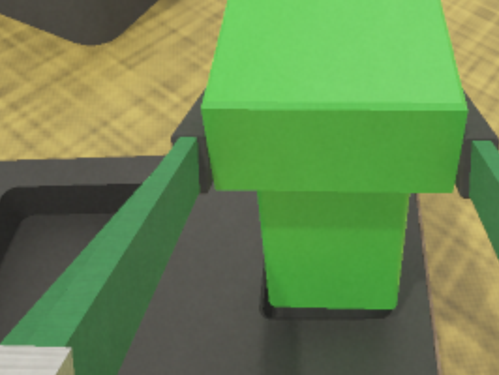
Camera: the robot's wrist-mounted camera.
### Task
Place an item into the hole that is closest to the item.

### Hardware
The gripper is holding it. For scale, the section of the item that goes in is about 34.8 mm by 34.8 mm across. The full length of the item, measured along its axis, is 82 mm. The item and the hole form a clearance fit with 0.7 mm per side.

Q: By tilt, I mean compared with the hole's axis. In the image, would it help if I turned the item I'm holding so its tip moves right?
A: Yes

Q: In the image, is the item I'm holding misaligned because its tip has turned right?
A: No

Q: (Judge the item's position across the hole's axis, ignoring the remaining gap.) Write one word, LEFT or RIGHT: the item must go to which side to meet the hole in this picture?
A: LEFT

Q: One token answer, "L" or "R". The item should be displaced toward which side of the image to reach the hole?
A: L

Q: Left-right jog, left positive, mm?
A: 2 mm

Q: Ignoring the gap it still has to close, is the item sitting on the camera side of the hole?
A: Yes

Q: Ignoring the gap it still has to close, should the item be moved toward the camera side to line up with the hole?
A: No

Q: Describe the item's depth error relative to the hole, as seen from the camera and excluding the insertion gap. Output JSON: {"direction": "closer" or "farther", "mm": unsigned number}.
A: {"direction": "closer", "mm": 4}
